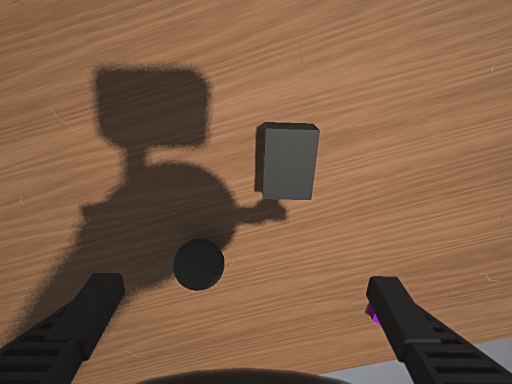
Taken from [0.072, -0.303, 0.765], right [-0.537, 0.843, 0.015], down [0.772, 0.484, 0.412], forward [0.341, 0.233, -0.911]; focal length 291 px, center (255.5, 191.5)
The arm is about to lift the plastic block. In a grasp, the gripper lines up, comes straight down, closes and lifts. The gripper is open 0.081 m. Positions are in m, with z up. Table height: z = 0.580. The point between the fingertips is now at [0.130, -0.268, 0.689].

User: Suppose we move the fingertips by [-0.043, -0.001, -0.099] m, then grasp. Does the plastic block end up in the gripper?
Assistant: No
